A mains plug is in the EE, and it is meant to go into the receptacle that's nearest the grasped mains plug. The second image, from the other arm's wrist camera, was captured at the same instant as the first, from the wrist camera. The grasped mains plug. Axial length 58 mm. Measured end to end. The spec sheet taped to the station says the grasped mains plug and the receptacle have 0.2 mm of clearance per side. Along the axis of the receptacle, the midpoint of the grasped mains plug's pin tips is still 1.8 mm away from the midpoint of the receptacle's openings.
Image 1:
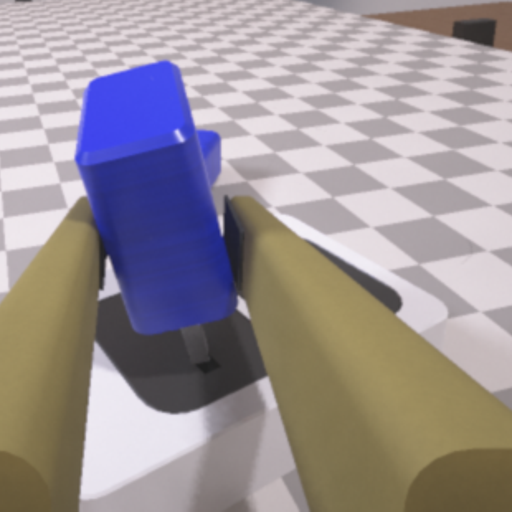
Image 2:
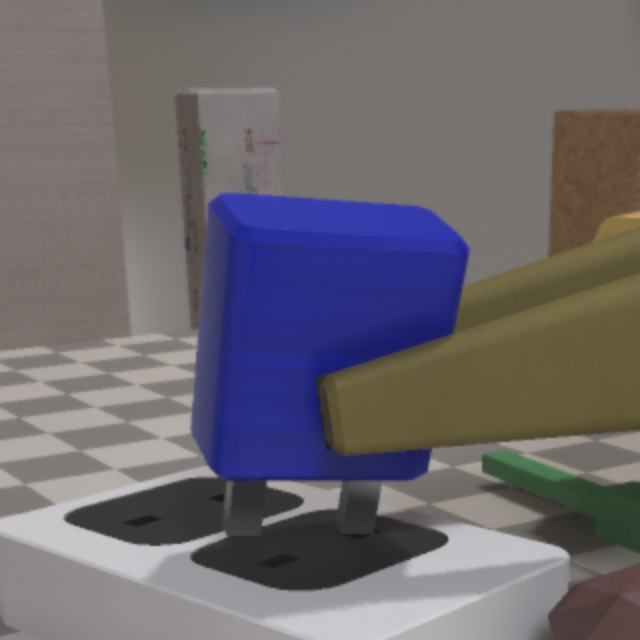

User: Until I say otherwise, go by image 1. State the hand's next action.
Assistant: Swing the mains plug's upper end 12 deg to the right and 7 deg further from the camera, pivoting on its leading end. Twist it 28 deg anticlockwise, as seen from its upper end. Move the mains plug 4.1 mm to the left and 3.3 mm nearer to the camera. Then slide it straight in.
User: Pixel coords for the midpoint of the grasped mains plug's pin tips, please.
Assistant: (193, 317)
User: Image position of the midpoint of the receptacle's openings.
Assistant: (176, 333)
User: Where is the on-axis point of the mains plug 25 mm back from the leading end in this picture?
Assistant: (169, 232)
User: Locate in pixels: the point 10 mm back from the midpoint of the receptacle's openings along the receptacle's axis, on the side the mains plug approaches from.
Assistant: (175, 296)
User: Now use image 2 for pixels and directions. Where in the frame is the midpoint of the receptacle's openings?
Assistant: (321, 546)
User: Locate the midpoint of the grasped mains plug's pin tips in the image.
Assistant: (298, 532)
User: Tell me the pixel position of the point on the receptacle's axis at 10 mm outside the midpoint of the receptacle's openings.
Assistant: (319, 493)
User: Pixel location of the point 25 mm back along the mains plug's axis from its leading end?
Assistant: (315, 405)
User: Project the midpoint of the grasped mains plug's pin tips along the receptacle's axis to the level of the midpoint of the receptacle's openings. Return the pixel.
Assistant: (298, 541)
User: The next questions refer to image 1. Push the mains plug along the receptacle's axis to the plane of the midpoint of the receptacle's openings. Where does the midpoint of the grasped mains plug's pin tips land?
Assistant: (194, 324)
